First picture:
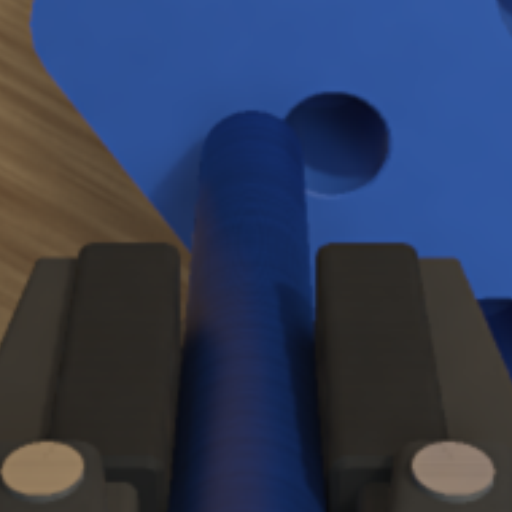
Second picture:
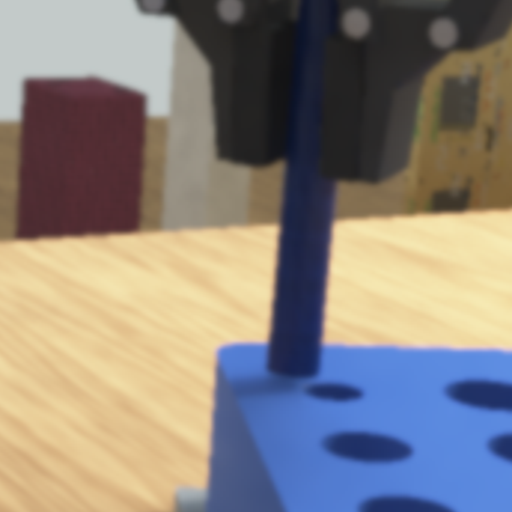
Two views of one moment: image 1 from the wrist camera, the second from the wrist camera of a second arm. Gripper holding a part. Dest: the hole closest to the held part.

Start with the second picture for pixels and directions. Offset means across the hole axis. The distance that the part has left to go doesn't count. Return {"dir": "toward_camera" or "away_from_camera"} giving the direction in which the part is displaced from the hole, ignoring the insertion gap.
{"dir": "away_from_camera"}
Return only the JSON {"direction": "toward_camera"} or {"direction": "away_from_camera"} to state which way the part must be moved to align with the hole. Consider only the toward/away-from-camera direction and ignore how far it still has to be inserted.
{"direction": "toward_camera"}
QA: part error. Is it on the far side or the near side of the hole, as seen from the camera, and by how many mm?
Far side, 2.7 mm
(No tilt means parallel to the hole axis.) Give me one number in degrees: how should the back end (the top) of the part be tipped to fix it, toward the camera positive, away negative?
+3°
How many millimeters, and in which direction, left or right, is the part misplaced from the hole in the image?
7.2 mm, left
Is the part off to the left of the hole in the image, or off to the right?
It's off to the left.
